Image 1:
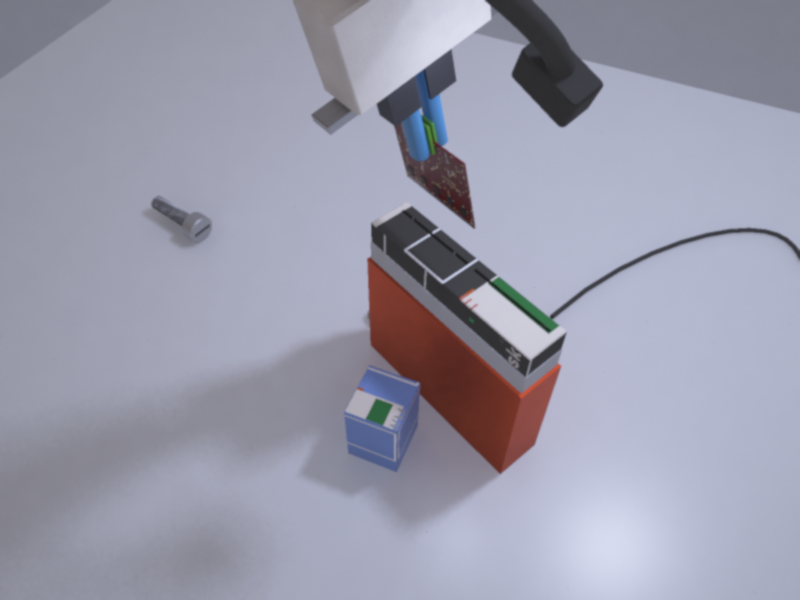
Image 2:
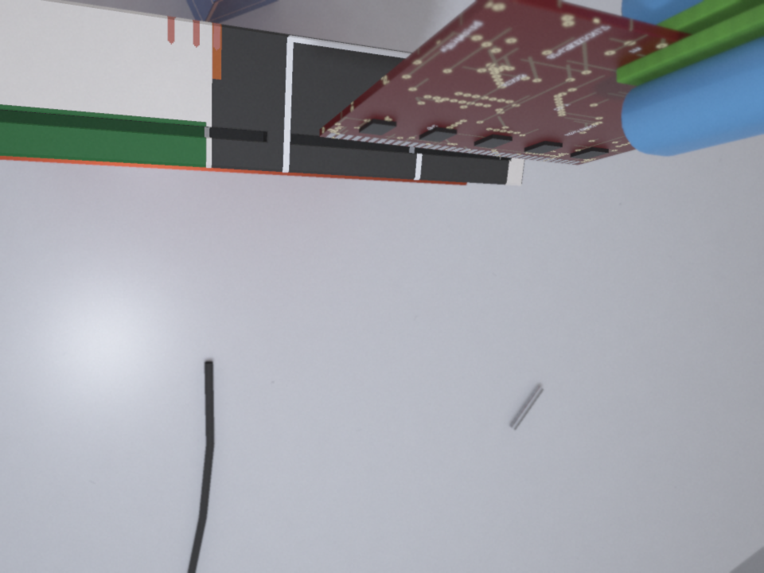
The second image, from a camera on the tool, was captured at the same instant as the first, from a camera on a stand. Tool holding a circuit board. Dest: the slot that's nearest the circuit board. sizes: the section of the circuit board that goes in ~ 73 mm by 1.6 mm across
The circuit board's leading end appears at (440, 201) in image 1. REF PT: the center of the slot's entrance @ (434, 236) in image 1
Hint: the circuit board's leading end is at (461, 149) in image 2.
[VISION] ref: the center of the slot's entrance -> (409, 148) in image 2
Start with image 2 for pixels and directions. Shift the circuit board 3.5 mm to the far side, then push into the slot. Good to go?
No. Tilt the circuit board's back end 13.3 degrees toward the bottom of the picture and 2.4 degrees to the near side, pivoting on its leading end. Then make that move, and guide it straight in.
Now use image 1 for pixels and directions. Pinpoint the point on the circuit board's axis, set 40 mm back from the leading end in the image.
(432, 163)
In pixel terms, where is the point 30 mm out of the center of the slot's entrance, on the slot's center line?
(436, 207)
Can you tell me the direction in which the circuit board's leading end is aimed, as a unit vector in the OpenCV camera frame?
[0.19, 0.52, 0.84]
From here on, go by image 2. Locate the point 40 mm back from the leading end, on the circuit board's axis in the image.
(579, 100)
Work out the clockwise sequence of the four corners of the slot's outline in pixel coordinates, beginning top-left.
(292, 133), (510, 151), (509, 160), (292, 143)
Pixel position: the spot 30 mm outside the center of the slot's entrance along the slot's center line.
(457, 149)
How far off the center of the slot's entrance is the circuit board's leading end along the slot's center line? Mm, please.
38.7 mm
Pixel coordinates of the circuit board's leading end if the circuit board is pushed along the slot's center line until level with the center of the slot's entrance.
(399, 147)
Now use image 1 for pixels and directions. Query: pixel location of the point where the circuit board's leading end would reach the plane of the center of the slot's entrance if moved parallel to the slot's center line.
(437, 238)
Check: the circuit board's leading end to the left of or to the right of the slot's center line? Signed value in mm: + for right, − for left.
2.5
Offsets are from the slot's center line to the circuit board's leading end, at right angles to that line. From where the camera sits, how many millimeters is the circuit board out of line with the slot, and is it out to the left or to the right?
2.5 mm, to the right
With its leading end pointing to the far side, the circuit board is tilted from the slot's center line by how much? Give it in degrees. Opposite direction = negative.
8.3
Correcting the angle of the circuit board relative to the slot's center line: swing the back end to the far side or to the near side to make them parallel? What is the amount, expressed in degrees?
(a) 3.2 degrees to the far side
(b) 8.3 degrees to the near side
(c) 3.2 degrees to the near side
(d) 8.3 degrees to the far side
d
